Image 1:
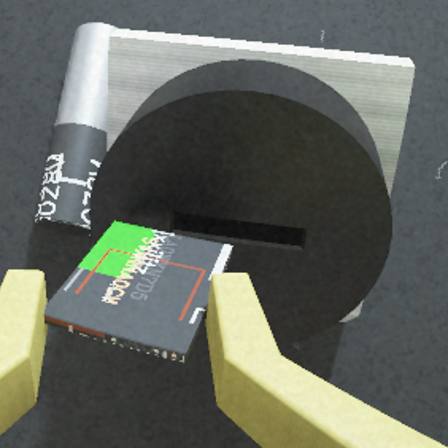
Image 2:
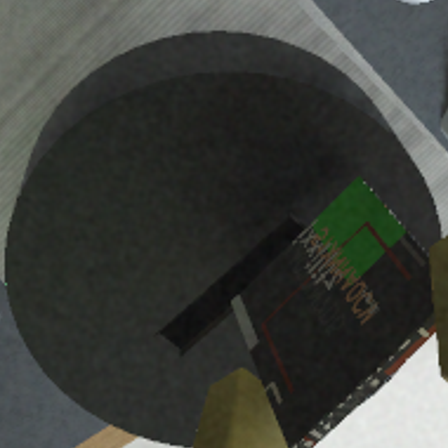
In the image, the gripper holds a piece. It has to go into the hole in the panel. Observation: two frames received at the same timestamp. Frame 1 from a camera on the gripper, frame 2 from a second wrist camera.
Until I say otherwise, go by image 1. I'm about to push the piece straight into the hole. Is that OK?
No. Tilt the piece's rear end 6 degrees right, pivoting on its leading end. Move the piece 12.0 mm right and 2.5 mm closer to the camera. Then push it straight in.
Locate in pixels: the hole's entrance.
(237, 231)
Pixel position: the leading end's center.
(172, 237)
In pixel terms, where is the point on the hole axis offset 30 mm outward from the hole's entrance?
(216, 332)
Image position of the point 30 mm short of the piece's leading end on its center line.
(114, 331)
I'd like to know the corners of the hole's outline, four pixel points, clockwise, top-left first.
(174, 214), (303, 231), (300, 248), (172, 231)
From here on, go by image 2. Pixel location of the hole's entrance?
(233, 288)
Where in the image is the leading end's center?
(299, 243)
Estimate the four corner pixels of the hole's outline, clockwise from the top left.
(159, 336), (291, 219), (311, 237), (180, 351)
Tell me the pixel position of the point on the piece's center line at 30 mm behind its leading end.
(372, 367)
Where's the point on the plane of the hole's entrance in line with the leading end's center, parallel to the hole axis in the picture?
(294, 228)
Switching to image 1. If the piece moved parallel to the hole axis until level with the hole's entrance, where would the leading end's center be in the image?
(176, 225)
